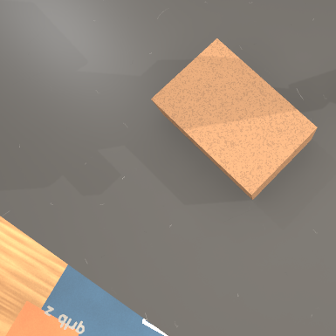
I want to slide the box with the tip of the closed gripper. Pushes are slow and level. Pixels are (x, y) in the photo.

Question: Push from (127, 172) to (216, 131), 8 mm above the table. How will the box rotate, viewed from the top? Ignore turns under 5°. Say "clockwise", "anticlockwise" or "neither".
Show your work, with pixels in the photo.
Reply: In the photo, it goes mostly right.
The center of mass is at (235, 120).
The push's line passes through the center of mass.
Pushing right, through the center of mass, slides it with almost no turn.
Answer: neither
